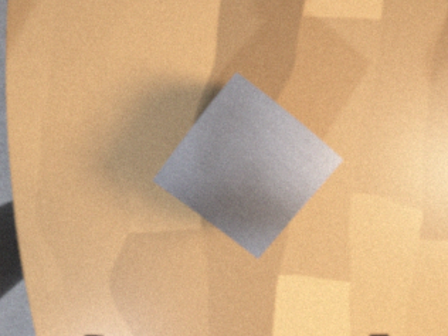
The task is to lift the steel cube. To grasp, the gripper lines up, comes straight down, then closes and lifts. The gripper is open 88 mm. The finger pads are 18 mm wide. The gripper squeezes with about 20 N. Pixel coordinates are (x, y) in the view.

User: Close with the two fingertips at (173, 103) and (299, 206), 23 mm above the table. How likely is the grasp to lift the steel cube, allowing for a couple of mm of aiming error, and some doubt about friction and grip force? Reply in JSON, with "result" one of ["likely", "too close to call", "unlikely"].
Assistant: {"result": "too close to call"}
